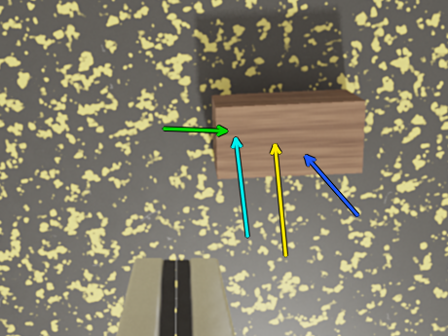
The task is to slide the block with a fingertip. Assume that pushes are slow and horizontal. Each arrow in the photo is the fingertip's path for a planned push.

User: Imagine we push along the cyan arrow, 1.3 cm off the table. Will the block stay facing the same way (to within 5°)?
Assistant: No
